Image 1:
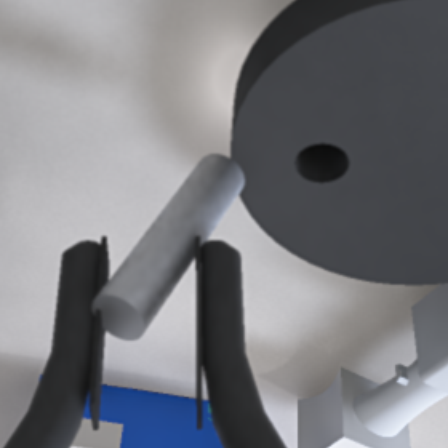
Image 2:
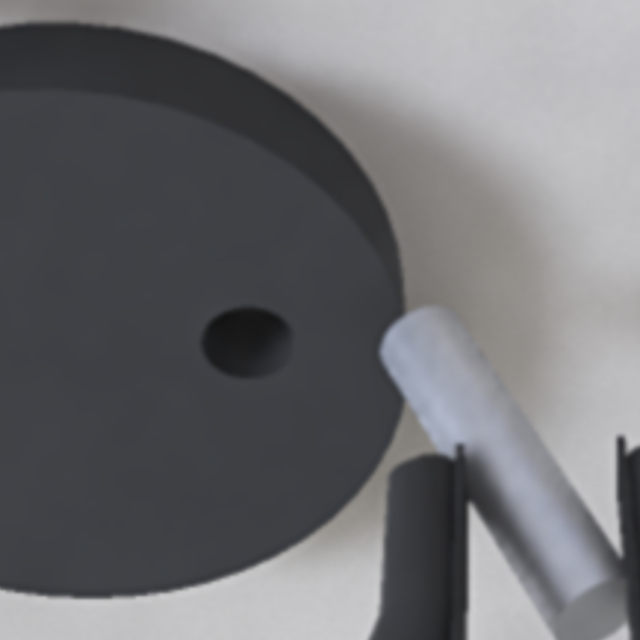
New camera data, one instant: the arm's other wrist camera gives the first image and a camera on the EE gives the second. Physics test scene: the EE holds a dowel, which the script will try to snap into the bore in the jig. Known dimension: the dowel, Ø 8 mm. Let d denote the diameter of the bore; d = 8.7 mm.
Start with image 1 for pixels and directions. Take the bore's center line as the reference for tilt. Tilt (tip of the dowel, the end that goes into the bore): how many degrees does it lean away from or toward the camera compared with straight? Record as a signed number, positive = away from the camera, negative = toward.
7°
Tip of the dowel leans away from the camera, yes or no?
Yes
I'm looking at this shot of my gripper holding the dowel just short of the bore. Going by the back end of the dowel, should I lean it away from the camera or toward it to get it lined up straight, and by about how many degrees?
Away from the camera, 7°
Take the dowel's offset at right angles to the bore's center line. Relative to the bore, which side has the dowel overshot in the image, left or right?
Left
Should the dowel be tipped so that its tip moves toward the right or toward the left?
Its tip should move toward the left.
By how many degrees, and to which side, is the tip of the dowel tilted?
20° to the right
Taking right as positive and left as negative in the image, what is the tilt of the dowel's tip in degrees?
20°
